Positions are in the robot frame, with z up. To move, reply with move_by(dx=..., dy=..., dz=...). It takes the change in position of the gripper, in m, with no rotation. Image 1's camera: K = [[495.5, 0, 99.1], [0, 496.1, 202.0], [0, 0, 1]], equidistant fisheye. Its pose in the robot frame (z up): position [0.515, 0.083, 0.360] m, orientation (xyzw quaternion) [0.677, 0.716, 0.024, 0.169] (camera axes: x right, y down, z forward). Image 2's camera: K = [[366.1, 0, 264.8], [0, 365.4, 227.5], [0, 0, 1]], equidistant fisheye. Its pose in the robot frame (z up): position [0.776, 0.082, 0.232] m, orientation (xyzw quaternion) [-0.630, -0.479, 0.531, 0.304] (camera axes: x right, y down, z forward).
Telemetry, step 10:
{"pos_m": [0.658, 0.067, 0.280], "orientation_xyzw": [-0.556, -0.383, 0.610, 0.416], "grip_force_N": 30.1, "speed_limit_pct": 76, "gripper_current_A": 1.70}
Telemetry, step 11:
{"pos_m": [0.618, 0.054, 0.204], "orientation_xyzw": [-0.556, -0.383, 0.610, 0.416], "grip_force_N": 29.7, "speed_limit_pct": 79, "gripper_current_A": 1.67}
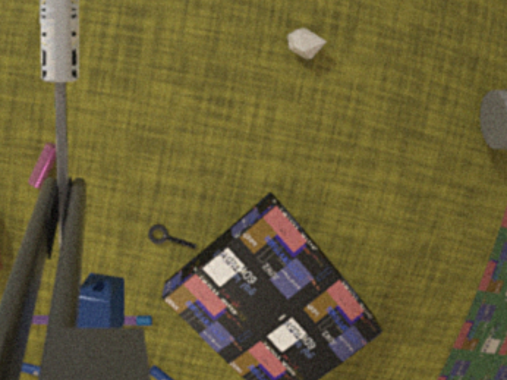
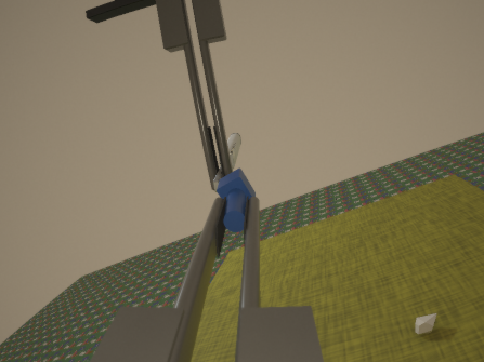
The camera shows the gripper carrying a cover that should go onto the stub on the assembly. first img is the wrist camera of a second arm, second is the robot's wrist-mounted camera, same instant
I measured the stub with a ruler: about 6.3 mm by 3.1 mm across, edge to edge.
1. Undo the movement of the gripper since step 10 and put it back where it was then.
move_by(dx=0.040, dy=0.013, dz=0.076)

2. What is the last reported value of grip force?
29.7 N

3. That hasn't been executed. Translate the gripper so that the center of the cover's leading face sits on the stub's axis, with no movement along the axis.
move_by(dx=0.000, dy=-0.011, dz=0.003)
